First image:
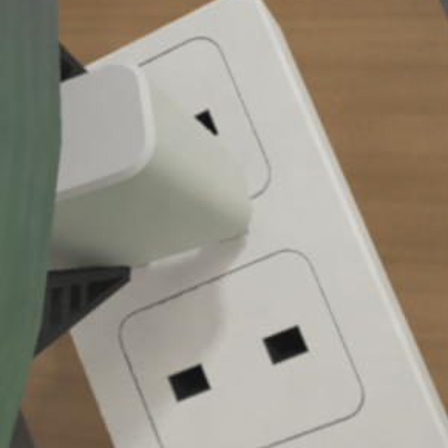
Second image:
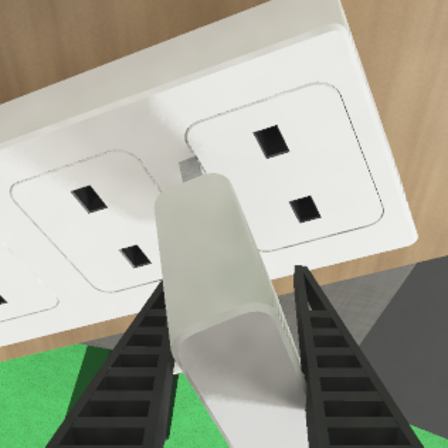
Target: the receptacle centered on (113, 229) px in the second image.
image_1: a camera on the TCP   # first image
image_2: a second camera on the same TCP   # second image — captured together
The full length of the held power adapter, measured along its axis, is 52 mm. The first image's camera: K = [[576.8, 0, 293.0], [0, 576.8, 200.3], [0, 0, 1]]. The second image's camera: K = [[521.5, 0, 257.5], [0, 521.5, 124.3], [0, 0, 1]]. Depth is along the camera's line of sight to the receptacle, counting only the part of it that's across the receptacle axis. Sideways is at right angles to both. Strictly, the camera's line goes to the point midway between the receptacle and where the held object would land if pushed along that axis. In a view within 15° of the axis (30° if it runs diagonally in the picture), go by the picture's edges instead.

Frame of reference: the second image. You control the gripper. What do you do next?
Tilt the held power adapter's rear end 13° left and 10° farther from the camera, pivoting on its tip. Roll it 7° counterclockwise, as seen from its rear end. Shift the held power adapter 21 mm left and 17 mm farther from the camera. Then guide it straight in.

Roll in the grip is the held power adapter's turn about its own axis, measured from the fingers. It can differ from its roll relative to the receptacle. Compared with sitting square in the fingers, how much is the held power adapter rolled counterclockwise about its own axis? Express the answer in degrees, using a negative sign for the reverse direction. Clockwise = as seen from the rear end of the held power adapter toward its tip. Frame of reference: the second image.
18
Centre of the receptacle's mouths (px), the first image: (236, 364)
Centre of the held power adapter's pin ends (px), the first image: (184, 244)
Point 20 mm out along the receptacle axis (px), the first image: (204, 396)
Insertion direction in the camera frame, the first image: [0.18, 0.00, 0.98]
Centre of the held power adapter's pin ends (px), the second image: (207, 203)
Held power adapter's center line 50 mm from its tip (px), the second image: (257, 393)
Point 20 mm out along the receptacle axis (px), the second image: (90, 296)
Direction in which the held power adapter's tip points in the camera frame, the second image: [-0.24, -0.47, 0.85]
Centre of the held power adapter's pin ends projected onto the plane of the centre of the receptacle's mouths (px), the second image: (207, 200)
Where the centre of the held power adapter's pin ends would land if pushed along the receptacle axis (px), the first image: (186, 244)
